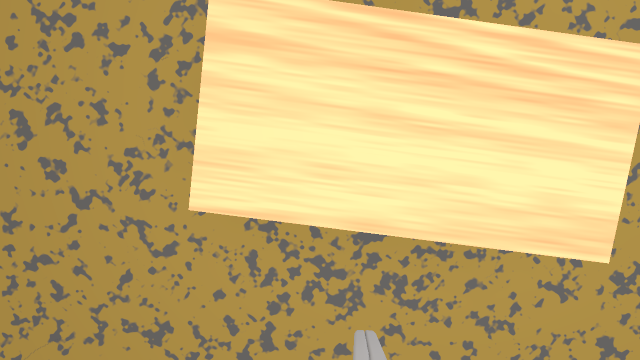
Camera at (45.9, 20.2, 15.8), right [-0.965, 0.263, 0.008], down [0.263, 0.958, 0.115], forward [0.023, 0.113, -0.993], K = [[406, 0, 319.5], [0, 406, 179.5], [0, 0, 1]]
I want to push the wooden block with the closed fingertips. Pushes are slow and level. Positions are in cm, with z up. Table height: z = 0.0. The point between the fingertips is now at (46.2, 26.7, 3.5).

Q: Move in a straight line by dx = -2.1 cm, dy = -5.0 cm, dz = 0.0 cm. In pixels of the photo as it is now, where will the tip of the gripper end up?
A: (390, 166)

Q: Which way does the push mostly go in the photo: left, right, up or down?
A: up

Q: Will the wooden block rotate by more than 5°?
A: No.

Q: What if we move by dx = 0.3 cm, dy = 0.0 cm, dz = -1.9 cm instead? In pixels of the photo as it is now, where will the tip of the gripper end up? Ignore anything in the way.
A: (349, 312)

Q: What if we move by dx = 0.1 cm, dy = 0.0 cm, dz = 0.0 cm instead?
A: (360, 335)

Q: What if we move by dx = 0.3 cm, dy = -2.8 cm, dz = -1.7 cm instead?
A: (329, 241)
